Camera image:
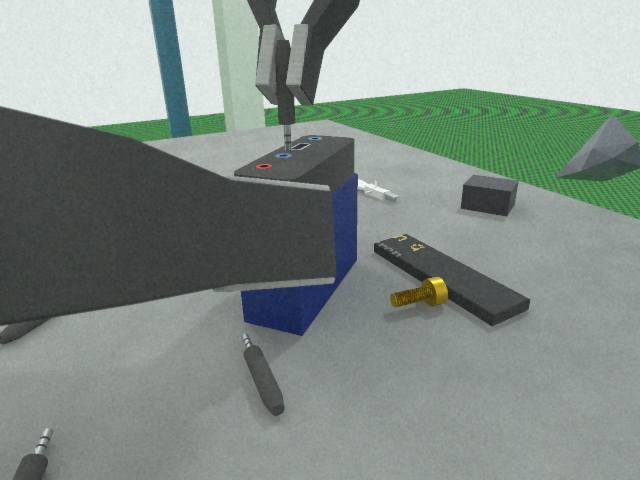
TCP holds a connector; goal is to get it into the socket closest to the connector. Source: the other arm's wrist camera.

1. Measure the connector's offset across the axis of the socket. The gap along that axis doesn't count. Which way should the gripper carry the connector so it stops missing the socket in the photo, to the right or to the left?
It should carry it to the left.
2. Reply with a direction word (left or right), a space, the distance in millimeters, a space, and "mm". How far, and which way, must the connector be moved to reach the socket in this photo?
left 2.6 mm
